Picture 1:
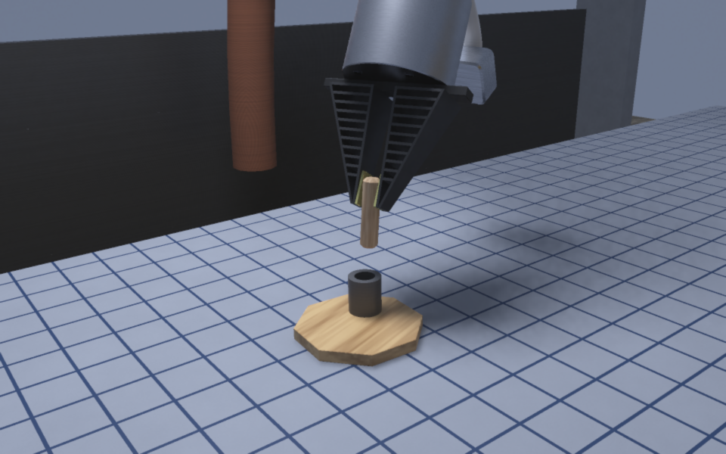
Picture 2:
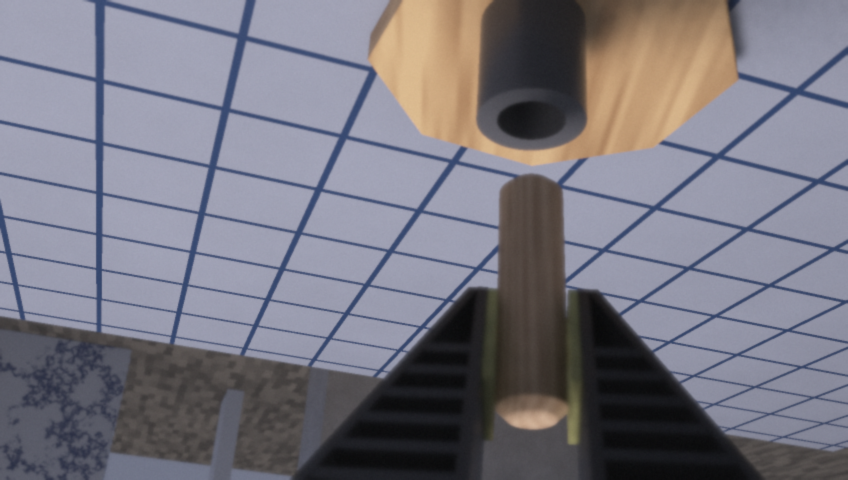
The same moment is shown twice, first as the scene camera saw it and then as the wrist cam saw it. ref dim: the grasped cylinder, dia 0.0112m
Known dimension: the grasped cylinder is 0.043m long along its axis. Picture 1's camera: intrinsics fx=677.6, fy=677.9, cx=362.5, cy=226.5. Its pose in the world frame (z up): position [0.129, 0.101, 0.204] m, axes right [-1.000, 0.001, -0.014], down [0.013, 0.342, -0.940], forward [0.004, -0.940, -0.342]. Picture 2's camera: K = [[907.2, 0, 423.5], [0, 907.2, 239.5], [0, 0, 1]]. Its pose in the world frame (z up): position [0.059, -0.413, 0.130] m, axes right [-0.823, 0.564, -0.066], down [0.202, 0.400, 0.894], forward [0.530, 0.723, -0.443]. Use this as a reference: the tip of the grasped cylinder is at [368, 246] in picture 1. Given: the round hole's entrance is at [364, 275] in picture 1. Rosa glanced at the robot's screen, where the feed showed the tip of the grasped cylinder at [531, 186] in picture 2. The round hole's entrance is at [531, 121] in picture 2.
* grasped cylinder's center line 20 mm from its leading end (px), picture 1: [370, 215]
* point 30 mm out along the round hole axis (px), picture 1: [364, 230]
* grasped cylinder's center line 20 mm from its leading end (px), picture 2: [531, 285]
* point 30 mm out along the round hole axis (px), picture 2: [528, 263]
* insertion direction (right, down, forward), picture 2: [0.07, -0.89, 0.44]
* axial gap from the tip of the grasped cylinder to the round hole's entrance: 17.6 mm
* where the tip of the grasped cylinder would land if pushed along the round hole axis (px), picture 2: [532, 104]
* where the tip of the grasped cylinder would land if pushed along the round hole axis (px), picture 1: [369, 272]
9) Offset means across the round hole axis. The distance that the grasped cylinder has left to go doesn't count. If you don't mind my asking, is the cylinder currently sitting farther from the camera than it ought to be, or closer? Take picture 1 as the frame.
farther
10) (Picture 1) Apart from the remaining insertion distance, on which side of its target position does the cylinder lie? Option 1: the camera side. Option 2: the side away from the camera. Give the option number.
2
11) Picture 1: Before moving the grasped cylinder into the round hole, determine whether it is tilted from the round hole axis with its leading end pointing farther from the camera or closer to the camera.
closer
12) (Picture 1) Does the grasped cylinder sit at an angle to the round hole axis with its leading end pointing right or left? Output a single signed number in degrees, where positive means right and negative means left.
-3.5
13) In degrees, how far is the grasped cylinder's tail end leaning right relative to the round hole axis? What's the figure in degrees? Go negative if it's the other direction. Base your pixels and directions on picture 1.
+3.5
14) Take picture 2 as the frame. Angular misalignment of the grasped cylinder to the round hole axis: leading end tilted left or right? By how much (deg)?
0.9 deg left
